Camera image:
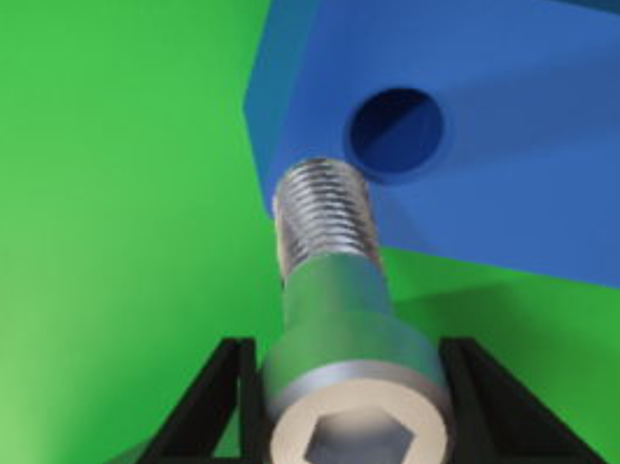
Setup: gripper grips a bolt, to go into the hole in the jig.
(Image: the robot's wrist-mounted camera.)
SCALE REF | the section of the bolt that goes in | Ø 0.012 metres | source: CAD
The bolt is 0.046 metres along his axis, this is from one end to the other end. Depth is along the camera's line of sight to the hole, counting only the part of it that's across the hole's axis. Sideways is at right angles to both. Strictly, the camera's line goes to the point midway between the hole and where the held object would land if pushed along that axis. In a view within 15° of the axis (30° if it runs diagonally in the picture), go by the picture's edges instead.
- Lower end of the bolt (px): [320, 195]
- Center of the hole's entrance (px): [399, 135]
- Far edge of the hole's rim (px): [413, 174]
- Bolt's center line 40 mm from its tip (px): [351, 402]
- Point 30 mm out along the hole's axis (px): [455, 255]
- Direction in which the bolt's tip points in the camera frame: [0.00, -0.56, 0.83]
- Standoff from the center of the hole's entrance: 8.3 mm
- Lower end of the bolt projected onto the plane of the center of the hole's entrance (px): [311, 165]
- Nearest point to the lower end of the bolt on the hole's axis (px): [412, 164]

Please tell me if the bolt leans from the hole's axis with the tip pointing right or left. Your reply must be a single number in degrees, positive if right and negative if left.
4

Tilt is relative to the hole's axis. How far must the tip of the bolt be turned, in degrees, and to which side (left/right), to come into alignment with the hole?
4 degrees, left

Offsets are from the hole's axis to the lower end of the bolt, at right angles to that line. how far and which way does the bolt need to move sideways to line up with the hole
12.1 mm right

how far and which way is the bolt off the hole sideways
12.1 mm left
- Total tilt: 4°
